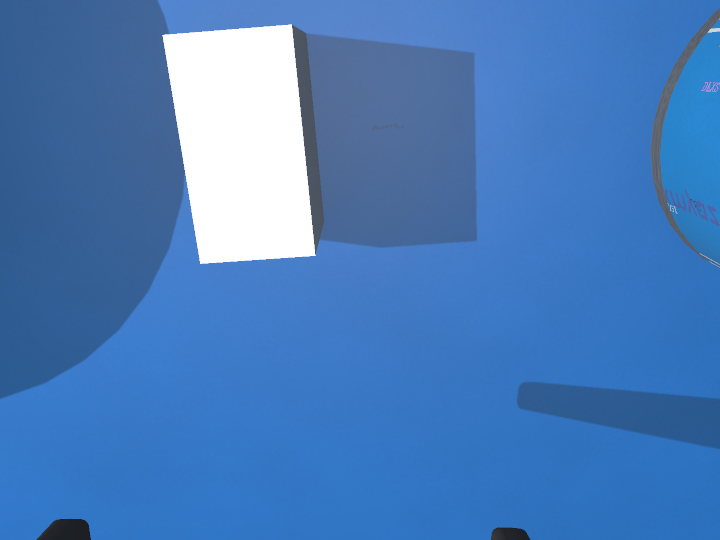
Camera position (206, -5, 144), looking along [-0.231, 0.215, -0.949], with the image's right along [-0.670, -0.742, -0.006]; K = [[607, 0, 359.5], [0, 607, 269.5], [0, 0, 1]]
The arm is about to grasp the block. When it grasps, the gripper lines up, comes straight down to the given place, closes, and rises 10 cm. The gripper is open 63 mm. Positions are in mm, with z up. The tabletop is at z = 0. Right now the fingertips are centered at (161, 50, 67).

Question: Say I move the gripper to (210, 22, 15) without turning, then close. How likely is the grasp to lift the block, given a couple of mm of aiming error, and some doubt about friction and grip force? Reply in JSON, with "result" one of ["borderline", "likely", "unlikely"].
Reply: {"result": "likely"}

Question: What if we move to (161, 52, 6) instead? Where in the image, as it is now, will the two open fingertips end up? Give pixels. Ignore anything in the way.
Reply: (189, 362) and (437, 367)

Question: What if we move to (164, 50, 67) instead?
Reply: (75, 523) and (478, 531)

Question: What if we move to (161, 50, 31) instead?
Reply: (161, 412) and (457, 418)

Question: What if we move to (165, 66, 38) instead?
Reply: (88, 464) and (392, 471)

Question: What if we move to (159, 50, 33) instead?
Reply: (168, 424) and (466, 430)
